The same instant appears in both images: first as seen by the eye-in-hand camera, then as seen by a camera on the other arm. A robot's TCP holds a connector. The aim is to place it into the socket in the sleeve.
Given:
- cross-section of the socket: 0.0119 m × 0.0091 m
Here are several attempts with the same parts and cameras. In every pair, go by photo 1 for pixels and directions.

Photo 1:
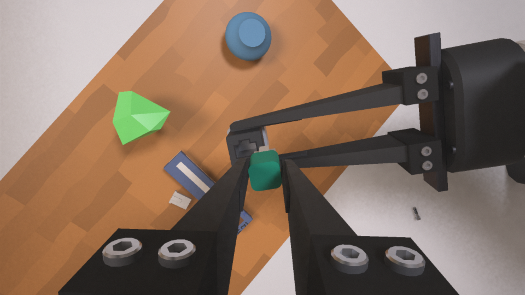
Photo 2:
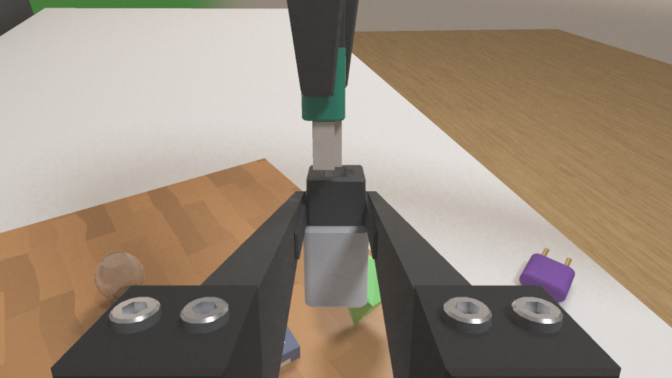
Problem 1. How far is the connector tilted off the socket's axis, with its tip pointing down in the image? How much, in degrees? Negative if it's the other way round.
0
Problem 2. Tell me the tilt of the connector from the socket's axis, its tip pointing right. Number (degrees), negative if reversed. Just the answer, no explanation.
0
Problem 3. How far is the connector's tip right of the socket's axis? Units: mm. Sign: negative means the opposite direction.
11.1
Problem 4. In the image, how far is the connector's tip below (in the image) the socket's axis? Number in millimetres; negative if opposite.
1.7
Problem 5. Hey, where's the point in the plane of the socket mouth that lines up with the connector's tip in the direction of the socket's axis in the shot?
x=265, y=153
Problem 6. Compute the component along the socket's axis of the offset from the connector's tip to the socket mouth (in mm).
5.1

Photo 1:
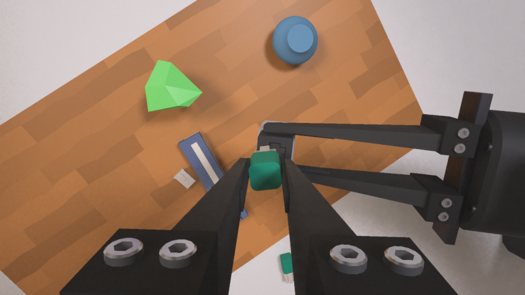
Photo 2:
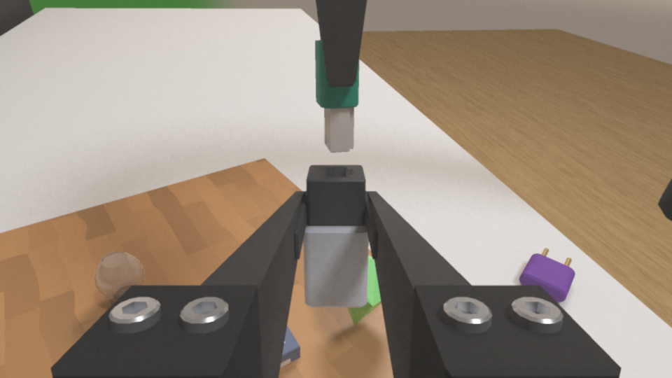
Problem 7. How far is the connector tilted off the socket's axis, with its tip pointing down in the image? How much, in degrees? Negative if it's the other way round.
0
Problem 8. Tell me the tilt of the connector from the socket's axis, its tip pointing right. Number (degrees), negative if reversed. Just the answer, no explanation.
-4
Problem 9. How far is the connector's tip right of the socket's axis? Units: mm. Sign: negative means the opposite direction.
-4.2
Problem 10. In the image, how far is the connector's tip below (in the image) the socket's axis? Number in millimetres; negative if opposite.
-0.6
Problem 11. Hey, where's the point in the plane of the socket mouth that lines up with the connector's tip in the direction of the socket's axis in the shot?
x=266, y=152
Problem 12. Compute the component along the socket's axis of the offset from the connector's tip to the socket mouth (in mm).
7.7

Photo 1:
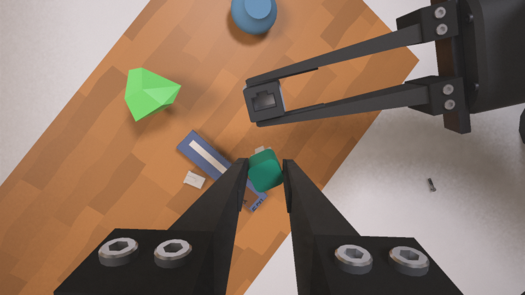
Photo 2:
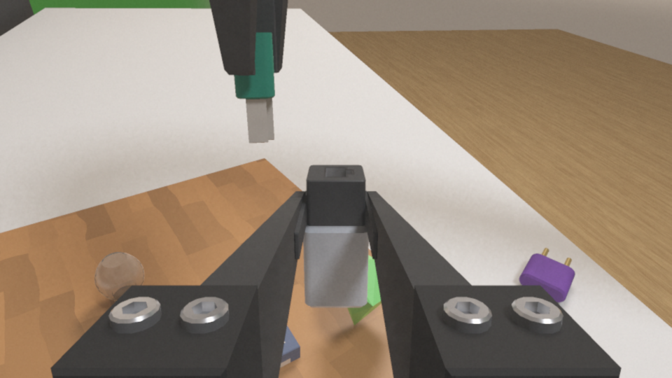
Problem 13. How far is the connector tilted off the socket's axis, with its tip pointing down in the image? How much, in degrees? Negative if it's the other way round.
1
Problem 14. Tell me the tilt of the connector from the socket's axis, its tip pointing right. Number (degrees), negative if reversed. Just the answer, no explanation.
-3
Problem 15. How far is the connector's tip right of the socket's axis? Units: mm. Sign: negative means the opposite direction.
-0.3
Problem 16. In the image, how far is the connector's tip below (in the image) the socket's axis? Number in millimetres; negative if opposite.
28.3
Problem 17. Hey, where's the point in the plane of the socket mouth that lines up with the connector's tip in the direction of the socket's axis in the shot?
x=263, y=151
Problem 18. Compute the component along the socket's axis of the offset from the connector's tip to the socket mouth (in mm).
10.2

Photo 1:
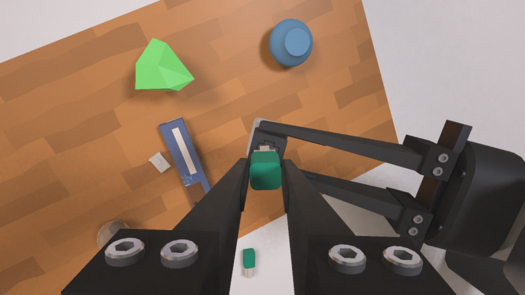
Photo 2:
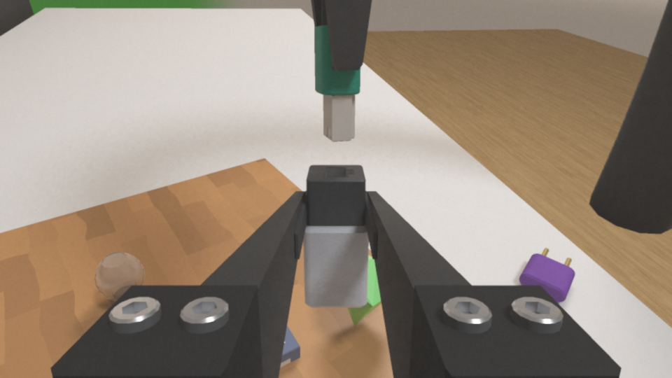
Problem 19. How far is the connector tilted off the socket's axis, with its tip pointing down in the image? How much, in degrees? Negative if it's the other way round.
0
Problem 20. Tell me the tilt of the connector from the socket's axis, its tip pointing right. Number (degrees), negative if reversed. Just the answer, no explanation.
-1
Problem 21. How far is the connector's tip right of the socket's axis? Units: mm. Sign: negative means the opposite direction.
-1.4
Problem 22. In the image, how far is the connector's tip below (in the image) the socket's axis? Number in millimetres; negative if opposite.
-0.7
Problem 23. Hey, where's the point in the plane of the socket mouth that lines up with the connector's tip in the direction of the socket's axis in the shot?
x=264, y=150
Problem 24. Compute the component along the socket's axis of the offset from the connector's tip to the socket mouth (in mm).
11.6
